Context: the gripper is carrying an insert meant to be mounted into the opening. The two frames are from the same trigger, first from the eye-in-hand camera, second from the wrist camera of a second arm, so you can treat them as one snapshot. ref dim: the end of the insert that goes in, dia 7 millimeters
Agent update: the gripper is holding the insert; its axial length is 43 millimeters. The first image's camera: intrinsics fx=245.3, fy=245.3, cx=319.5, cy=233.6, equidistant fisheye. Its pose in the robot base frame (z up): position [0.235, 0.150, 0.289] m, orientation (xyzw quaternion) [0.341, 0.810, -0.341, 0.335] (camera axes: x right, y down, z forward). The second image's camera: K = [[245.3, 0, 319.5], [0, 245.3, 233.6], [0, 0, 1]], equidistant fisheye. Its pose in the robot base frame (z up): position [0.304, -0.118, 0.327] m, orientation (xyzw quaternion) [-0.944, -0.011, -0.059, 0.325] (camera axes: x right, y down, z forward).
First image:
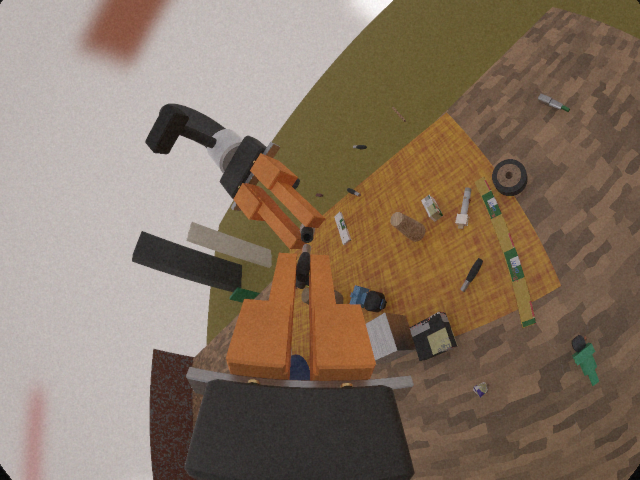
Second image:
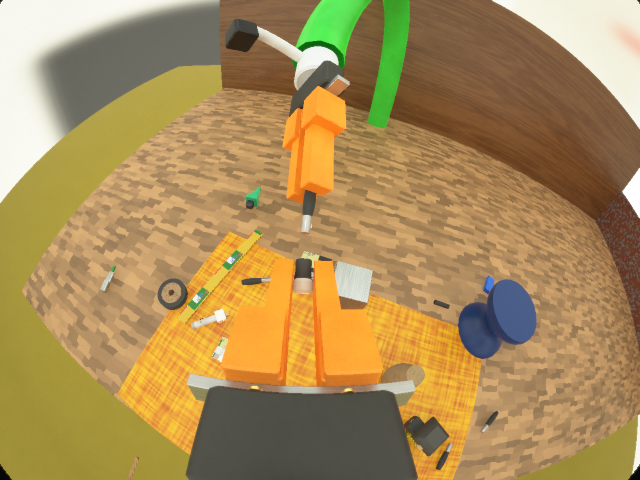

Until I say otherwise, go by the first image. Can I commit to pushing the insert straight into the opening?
No. Tilt the insert's back end 5° right and 3° towards the camera, pivoting on its tip. Then slide it straight in.
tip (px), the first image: [307, 247]
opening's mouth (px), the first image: [307, 237]
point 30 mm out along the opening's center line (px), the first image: [307, 252]
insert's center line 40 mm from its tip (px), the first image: [301, 275]
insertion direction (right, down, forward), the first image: [-0.04, -0.39, 0.92]
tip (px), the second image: [305, 233]
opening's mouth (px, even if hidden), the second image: [303, 259]
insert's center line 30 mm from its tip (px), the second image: [310, 196]
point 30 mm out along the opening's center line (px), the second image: [305, 220]
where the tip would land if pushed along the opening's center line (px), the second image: [303, 259]
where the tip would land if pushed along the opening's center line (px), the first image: [307, 237]
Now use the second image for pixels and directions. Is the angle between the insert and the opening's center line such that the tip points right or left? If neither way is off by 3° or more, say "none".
left
